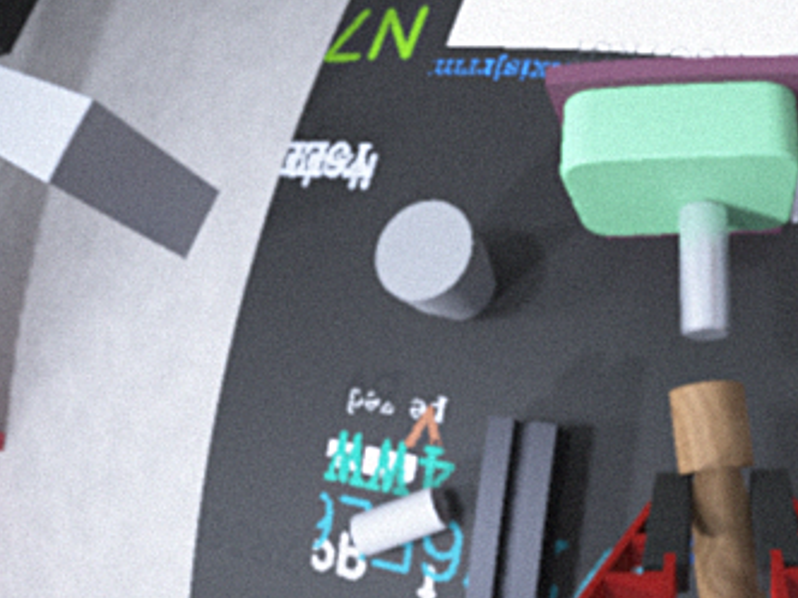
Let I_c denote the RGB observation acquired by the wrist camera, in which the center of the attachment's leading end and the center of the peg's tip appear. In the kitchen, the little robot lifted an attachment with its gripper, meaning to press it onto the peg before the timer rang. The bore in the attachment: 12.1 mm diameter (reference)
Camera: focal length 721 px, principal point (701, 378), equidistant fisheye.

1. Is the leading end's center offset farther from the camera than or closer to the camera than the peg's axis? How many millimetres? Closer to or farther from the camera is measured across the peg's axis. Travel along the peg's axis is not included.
closer, 0.2 mm
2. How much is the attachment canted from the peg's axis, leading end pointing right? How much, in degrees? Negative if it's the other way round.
-6
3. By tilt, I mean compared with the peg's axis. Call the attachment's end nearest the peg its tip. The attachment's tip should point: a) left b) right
b
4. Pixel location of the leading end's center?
(706, 388)
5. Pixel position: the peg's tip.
(706, 334)
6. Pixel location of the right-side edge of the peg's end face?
(728, 334)
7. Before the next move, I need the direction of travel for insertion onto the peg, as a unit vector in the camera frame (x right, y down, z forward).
[-0.02, -0.98, 0.19]
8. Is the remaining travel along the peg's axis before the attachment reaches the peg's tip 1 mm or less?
no
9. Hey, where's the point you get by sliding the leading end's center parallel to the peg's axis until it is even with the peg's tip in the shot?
(705, 334)
